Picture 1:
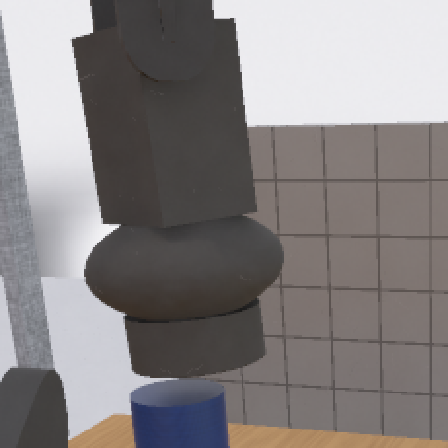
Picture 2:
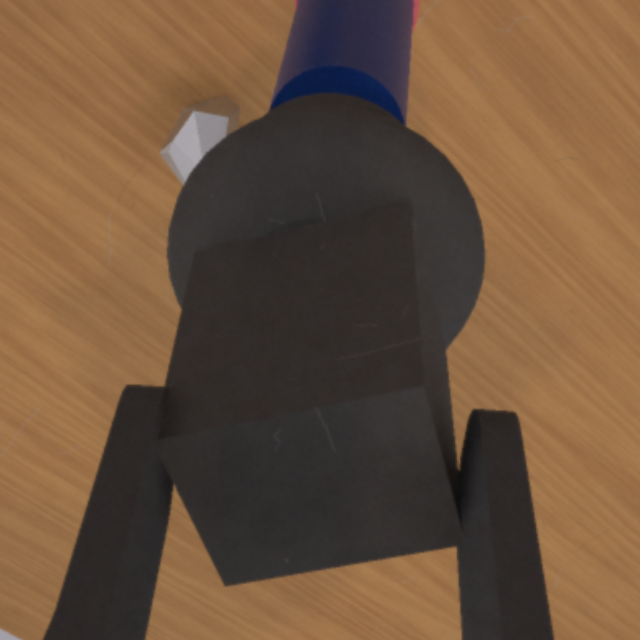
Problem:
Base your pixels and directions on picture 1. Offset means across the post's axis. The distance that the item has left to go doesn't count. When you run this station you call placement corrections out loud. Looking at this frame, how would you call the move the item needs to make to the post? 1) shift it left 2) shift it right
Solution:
1
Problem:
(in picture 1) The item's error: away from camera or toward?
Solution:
Away from the camera.
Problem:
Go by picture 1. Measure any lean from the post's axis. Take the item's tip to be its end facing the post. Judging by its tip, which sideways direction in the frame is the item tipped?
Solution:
Right
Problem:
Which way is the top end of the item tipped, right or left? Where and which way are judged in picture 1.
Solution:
It's tipped left.
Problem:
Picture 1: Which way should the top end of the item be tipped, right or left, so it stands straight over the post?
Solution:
It should be tipped right.
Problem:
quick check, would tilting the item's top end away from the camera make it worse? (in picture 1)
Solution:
yes
